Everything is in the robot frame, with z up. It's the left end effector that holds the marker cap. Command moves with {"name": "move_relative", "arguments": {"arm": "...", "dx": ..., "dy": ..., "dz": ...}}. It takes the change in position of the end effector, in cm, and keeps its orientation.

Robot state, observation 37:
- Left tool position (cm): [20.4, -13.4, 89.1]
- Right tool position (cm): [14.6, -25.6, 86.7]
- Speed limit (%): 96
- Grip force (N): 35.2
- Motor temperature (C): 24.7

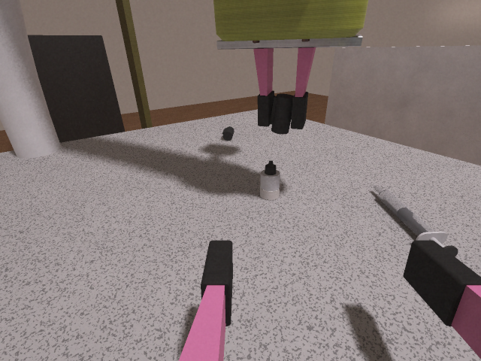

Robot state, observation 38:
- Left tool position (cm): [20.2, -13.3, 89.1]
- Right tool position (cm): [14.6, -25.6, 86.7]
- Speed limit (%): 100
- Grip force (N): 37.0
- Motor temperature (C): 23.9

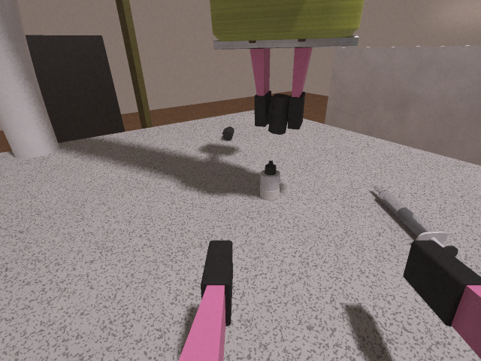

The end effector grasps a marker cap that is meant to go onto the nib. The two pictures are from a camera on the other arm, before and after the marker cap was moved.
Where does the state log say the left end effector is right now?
[20.2, -13.3, 89.1]

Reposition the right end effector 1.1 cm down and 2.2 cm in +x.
{"name": "move_relative", "arguments": {"arm": "right", "dx": 2.2, "dy": 0.0, "dz": -1.1}}
